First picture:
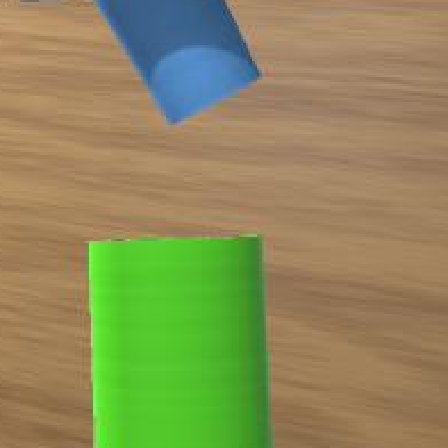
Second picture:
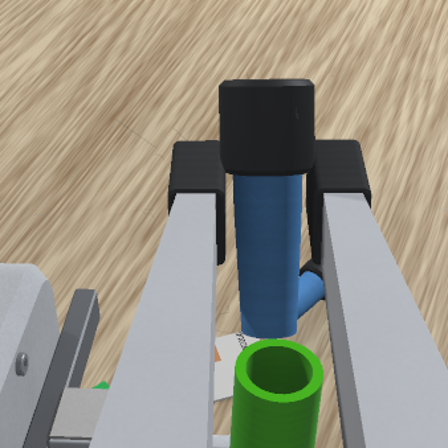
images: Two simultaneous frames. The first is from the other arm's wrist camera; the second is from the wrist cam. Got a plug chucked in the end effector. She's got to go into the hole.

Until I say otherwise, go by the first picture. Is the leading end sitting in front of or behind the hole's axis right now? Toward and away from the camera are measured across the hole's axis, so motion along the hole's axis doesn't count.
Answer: In front
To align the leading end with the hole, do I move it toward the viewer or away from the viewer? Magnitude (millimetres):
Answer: Away, 2.2 mm
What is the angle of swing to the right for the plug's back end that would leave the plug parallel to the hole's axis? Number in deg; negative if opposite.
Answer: +26
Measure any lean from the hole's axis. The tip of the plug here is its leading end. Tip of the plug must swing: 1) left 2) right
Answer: 1
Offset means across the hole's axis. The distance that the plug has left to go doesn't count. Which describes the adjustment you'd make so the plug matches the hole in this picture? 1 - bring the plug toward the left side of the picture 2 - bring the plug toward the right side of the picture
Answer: 1
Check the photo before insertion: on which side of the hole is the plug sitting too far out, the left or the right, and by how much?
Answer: The right, 4.5 mm
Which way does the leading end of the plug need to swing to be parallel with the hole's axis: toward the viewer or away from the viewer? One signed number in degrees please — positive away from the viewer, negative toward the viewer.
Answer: -8
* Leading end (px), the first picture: (215, 101)
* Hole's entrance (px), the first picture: (174, 238)
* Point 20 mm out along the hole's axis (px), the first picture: (165, 32)
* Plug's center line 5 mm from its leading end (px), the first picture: (190, 54)
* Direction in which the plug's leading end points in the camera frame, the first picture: [0.47, 0.88, -0.02]
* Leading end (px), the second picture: (269, 331)
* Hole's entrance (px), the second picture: (279, 369)
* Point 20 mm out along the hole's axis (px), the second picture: (287, 284)
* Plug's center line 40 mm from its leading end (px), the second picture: (266, 104)
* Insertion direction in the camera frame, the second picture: [-0.04, 0.88, 0.47]
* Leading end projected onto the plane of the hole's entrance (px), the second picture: (264, 384)
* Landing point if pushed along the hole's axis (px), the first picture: (221, 237)
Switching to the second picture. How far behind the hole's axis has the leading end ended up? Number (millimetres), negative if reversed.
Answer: -4.3
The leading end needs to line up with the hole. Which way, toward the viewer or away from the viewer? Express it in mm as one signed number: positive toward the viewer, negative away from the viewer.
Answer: -4.3
